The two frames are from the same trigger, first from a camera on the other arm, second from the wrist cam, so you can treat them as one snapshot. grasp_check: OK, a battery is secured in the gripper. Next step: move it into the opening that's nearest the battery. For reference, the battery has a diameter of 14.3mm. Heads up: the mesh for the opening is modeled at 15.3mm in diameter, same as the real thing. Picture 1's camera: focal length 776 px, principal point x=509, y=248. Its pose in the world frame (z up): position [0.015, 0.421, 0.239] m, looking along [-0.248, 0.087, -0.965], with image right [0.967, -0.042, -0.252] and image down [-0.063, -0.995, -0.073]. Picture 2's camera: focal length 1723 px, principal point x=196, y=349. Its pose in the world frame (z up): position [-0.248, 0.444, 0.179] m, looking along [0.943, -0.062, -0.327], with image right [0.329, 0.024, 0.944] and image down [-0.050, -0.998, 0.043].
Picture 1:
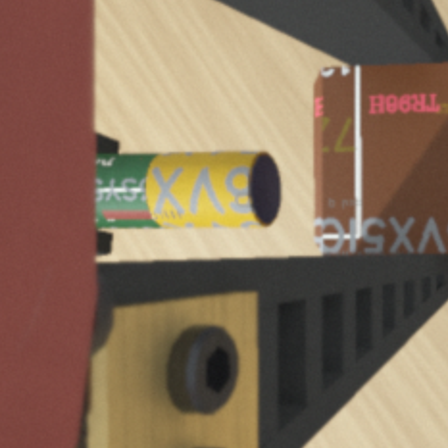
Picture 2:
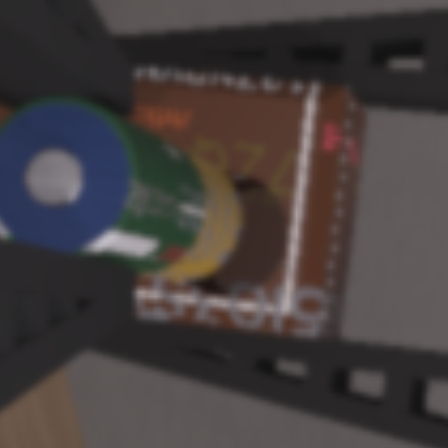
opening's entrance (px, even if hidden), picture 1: x=334, y=190
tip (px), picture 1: x=267, y=189
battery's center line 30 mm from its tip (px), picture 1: x=117, y=191
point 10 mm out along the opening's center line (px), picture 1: x=281, y=191
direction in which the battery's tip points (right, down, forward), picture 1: [0.99, 0.00, -0.12]
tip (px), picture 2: x=180, y=218
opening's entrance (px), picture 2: x=226, y=234
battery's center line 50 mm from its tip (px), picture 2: x=56, y=178
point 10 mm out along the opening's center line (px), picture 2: x=210, y=229
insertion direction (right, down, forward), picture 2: [0.20, -0.01, 0.98]
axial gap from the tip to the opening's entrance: 13.9 mm
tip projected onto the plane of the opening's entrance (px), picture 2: x=204, y=226
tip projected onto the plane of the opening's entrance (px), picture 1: x=339, y=188
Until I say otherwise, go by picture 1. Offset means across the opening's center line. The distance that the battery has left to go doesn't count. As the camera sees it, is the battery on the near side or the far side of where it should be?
the far side
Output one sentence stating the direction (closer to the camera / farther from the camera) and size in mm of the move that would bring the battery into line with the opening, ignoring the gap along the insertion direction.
Move it 2.8 mm closer to the camera.
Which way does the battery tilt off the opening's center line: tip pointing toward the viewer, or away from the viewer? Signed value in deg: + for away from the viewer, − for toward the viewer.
0
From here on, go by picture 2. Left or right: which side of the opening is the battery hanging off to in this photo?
left
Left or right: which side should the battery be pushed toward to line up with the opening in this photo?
right
